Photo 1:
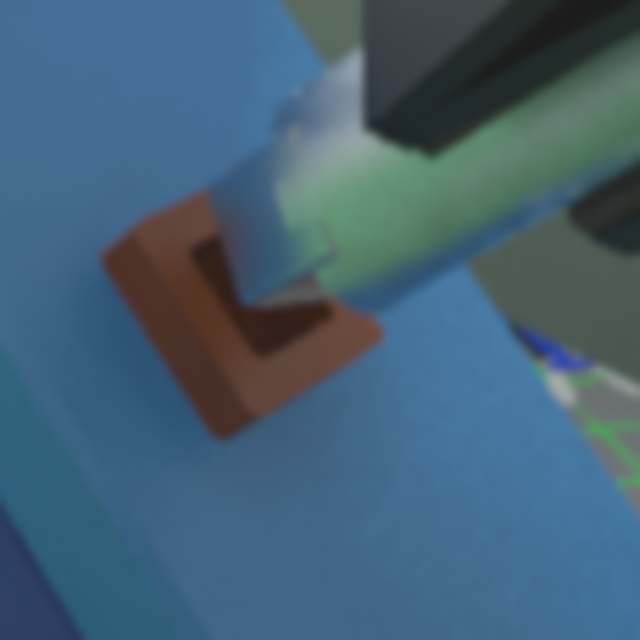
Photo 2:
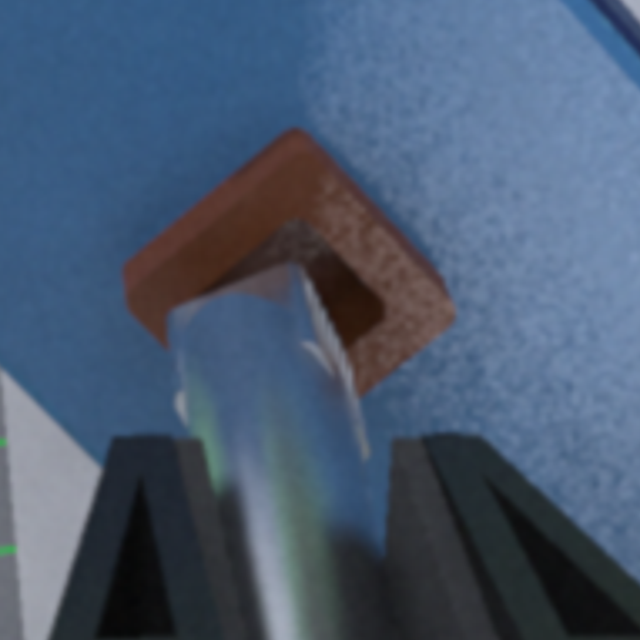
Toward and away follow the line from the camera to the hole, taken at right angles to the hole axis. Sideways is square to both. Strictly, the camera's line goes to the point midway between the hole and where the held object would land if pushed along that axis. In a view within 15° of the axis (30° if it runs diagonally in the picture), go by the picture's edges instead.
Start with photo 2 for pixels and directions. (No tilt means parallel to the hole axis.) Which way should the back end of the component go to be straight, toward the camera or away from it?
Toward the camera, by 6°.
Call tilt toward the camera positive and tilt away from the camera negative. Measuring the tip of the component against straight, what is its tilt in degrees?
+6°
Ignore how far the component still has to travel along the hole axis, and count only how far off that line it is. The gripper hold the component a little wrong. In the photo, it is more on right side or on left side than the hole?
Left side
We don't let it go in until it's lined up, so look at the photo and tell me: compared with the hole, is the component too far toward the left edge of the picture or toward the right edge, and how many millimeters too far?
Toward the left edge, 3 mm
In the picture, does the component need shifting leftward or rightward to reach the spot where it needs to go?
It needs shifting rightward.
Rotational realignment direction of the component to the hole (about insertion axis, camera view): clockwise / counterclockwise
counterclockwise
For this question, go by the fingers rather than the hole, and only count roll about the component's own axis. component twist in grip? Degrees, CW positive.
-27°
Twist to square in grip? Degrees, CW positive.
+27°
